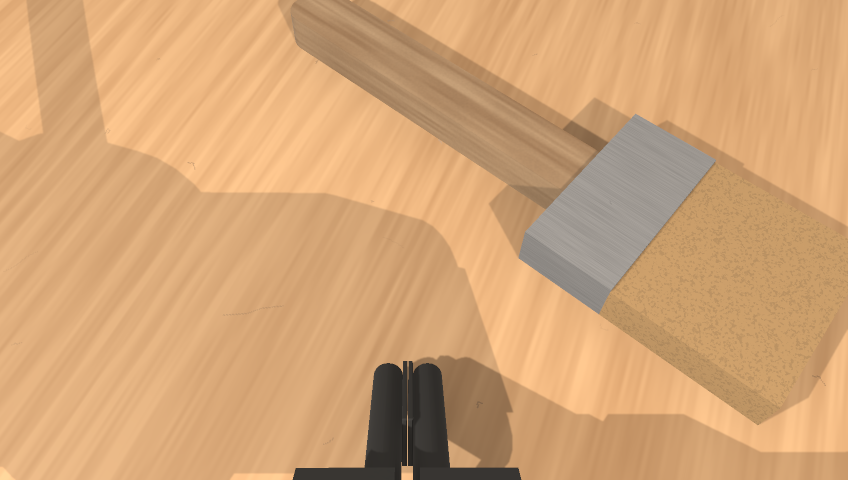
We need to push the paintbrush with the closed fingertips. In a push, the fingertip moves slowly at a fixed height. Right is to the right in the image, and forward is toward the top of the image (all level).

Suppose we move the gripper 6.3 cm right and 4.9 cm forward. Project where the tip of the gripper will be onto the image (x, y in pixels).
(635, 214)

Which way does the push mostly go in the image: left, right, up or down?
right

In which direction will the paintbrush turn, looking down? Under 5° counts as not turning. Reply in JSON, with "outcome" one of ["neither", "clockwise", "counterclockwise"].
{"outcome": "counterclockwise"}

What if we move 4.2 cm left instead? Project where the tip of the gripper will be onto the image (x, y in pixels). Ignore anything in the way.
(228, 380)

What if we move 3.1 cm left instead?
(278, 382)

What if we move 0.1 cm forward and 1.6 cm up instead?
(407, 351)

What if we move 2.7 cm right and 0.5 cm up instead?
(524, 375)

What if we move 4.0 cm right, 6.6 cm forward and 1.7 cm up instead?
(558, 128)
